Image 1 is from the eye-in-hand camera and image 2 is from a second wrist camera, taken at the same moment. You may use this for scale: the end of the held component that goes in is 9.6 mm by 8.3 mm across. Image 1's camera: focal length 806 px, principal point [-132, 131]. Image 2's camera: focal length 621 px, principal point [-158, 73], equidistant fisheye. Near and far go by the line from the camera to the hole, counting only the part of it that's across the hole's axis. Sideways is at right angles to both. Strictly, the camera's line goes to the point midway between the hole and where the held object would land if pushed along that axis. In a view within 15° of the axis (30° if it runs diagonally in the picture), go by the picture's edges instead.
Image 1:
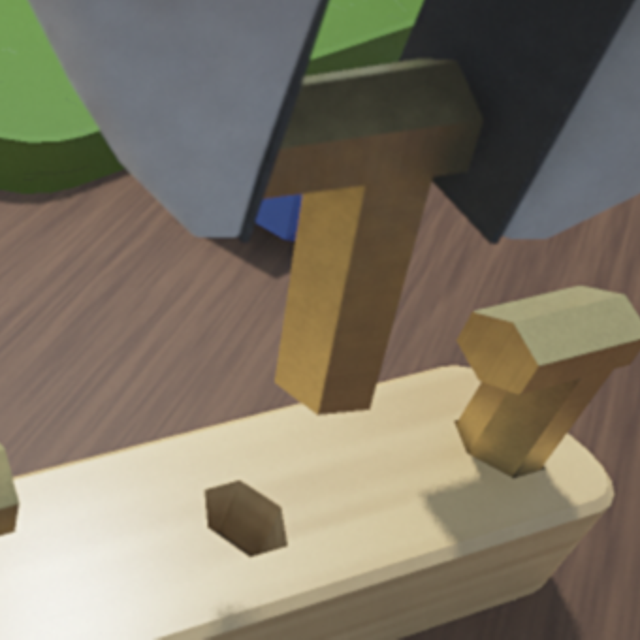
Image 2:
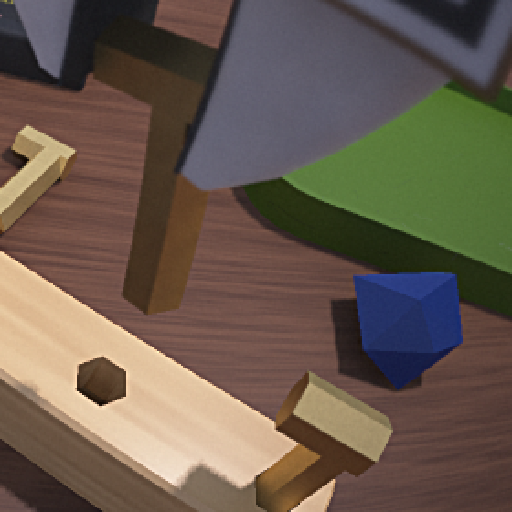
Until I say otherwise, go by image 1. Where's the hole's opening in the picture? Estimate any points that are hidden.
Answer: [244, 517]

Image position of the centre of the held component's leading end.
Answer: [323, 380]

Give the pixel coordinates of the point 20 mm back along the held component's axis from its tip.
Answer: [353, 237]

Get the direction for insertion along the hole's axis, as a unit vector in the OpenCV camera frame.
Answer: [0.01, 0.84, 0.54]

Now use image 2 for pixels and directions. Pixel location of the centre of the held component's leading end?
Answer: [152, 293]

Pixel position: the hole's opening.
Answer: [101, 380]

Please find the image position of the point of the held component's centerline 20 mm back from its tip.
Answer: [178, 174]

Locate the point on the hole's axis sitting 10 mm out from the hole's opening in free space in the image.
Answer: [121, 350]

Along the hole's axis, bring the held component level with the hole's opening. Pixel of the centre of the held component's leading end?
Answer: [94, 388]

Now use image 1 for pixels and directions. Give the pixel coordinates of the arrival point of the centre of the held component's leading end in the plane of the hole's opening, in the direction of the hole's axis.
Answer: [255, 533]

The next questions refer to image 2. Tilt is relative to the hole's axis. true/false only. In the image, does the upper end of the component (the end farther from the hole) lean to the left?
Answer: true

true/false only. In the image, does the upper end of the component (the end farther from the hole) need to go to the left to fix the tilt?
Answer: false

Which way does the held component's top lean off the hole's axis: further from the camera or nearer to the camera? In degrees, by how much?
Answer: further, 0.7 deg

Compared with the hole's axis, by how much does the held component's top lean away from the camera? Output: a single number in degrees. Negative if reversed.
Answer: 0.7

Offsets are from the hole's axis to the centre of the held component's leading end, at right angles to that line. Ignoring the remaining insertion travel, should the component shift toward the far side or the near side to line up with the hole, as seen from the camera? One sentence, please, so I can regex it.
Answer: It should shift toward the far side.

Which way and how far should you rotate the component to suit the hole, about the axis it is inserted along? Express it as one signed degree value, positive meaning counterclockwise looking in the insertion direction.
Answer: +16.0°

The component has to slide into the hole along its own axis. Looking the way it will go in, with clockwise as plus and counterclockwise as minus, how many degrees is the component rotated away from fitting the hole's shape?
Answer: +16.0°
